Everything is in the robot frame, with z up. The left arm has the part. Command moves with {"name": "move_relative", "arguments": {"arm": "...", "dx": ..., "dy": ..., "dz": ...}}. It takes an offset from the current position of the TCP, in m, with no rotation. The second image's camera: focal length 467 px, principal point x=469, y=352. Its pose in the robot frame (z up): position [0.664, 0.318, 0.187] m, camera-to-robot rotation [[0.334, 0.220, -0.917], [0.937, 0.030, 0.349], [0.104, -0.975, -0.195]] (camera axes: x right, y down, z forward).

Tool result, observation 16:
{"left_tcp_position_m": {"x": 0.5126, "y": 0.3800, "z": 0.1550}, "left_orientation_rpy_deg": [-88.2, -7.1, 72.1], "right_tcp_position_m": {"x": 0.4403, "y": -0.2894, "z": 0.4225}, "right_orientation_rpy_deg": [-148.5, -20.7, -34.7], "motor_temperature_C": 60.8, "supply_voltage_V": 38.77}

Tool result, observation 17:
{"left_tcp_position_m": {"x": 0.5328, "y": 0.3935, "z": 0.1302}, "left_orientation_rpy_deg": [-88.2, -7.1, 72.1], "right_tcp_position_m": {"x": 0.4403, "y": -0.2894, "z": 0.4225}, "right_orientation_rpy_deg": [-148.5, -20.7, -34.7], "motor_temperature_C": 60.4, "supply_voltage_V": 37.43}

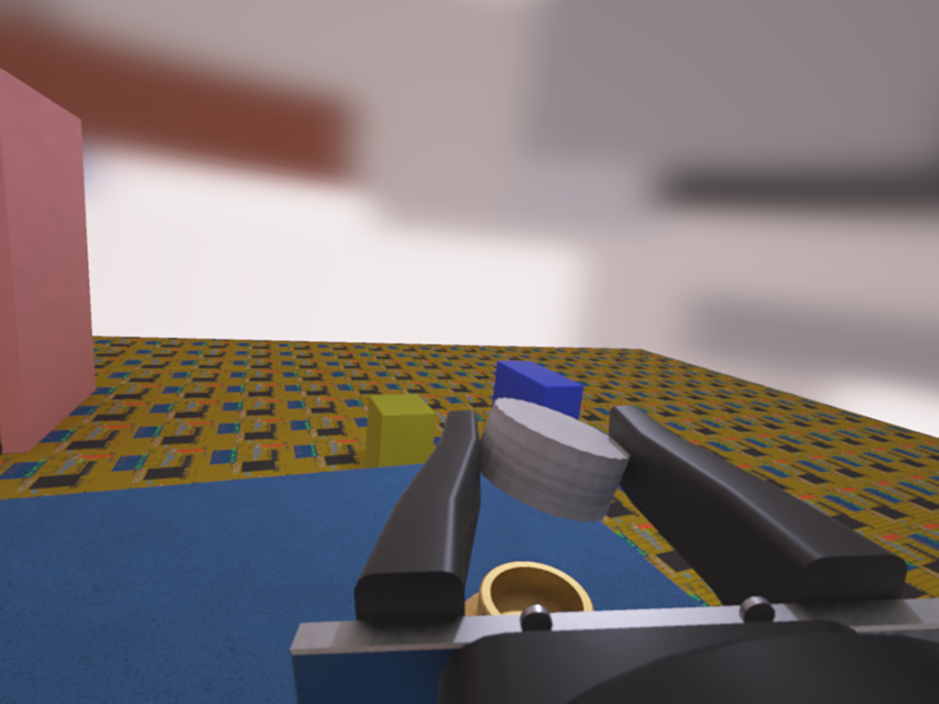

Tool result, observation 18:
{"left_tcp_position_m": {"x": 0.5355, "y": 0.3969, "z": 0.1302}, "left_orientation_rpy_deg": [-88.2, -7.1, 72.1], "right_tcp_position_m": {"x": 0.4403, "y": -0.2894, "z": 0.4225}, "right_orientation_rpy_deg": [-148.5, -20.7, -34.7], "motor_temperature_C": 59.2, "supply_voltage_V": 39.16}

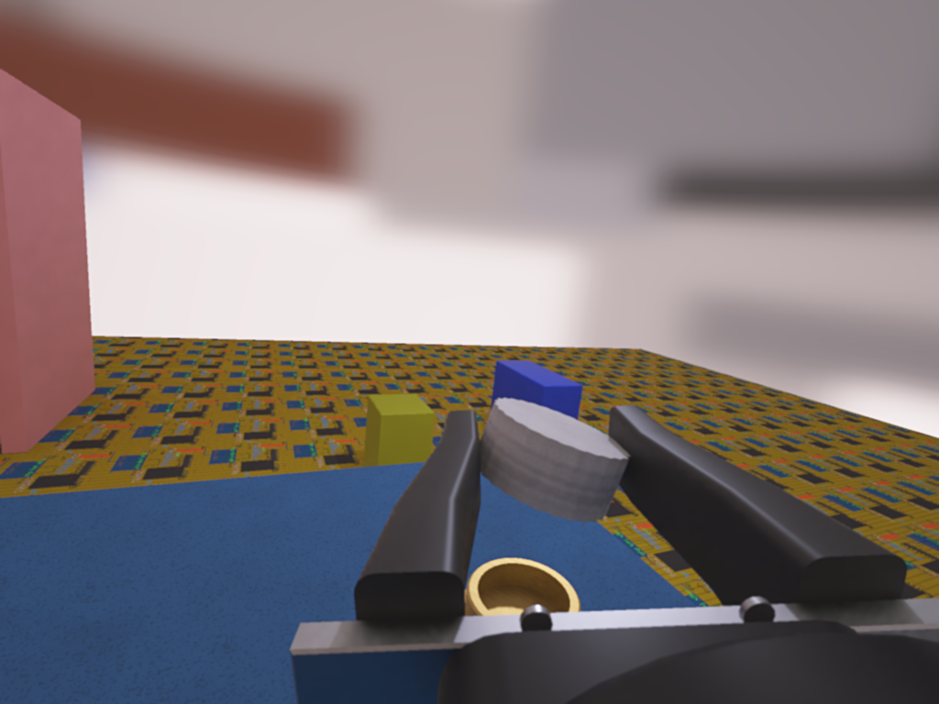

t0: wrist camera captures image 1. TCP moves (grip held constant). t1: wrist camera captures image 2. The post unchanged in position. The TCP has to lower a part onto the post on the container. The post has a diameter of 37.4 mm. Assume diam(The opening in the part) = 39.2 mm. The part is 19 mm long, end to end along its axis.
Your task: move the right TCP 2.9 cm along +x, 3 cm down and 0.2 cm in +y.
{"name": "move_relative", "arguments": {"arm": "right", "dx": 0.0290, "dy": 0.0020, "dz": -0.0300}}
